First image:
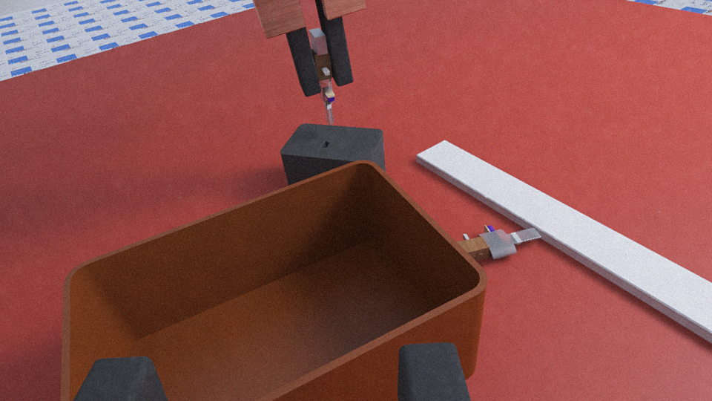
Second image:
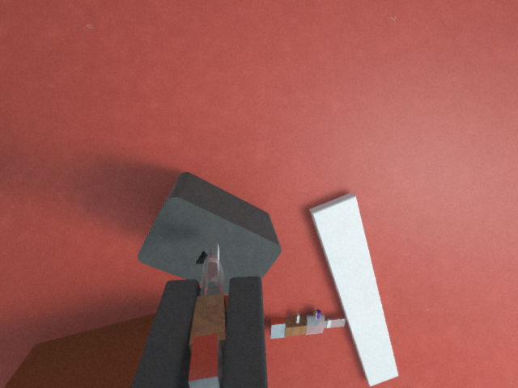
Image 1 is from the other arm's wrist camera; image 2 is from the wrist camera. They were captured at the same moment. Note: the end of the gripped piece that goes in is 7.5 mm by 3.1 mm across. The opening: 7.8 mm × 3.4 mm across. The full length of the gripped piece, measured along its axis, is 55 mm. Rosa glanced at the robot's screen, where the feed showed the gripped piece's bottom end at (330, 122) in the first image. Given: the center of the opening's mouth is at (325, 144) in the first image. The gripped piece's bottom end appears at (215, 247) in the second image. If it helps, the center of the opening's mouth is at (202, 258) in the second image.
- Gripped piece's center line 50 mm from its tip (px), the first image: (318, 41)
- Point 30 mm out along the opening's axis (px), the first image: (317, 99)
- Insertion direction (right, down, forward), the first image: [0.10, 0.77, 0.63]
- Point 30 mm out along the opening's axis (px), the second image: (195, 313)
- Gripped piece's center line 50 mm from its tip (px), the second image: (208, 375)
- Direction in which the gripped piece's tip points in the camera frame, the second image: [-0.13, -0.39, 0.91]
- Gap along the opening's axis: 8.1 mm
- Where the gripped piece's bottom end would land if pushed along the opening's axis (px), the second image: (215, 237)
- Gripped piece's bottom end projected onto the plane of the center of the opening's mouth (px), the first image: (332, 133)
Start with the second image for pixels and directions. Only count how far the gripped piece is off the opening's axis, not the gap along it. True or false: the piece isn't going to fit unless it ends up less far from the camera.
False
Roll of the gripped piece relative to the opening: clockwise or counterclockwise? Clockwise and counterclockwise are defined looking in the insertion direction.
Counterclockwise
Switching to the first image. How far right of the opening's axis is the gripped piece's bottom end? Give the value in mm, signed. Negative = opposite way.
5.2
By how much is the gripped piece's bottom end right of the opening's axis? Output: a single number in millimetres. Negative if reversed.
5.2
